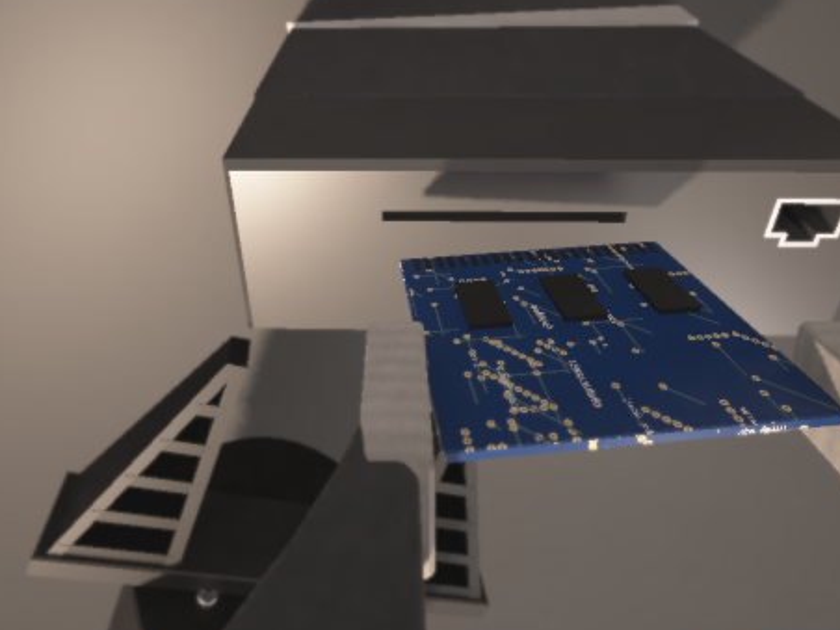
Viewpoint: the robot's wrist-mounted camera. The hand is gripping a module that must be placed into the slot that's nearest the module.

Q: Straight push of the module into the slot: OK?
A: No. Tilt the module's tail end 9.3° left and 7.4° to the far side, pivoting on its leading end. Move the module 2.6 mm left and 1.5 mm to the near side. Then push it straight in.
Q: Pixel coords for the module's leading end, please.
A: (529, 253)
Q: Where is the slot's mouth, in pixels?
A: (502, 216)
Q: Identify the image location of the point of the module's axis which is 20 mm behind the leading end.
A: (575, 323)
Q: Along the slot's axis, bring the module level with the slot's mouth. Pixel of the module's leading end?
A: (517, 219)
